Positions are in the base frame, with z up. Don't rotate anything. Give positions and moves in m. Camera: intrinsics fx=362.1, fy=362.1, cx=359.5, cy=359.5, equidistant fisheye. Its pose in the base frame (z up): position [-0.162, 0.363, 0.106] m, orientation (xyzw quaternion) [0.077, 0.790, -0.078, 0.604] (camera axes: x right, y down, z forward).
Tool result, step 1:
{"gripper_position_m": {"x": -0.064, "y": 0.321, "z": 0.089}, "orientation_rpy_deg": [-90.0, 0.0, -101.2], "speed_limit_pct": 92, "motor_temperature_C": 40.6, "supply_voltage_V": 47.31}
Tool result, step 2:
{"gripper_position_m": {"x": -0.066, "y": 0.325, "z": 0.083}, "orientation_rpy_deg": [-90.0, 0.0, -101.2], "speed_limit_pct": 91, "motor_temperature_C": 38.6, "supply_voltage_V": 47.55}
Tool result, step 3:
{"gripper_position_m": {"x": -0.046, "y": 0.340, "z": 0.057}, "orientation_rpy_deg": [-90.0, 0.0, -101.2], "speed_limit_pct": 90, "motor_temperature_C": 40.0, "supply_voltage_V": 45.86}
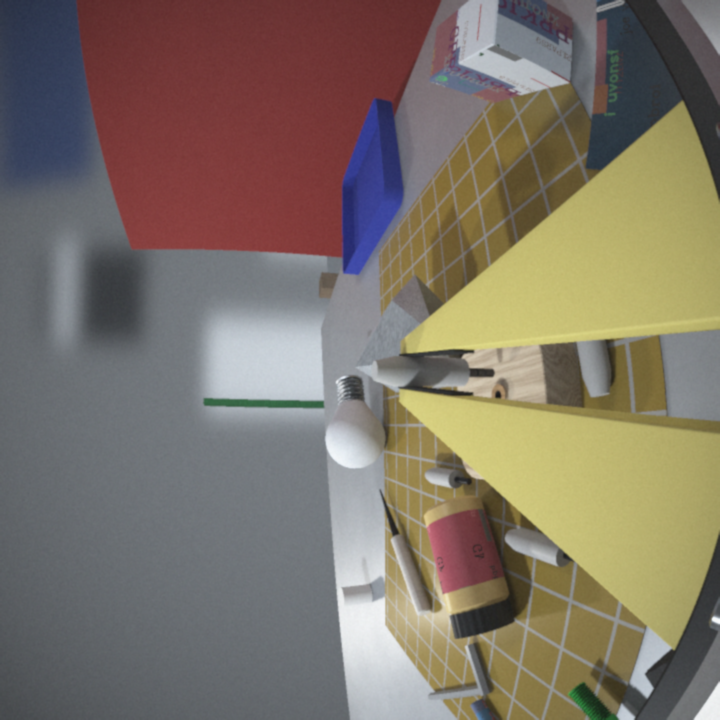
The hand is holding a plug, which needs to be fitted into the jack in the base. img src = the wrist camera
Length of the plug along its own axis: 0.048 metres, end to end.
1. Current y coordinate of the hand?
0.340 m

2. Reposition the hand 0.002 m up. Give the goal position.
{"x": -0.046, "y": 0.340, "z": 0.059}
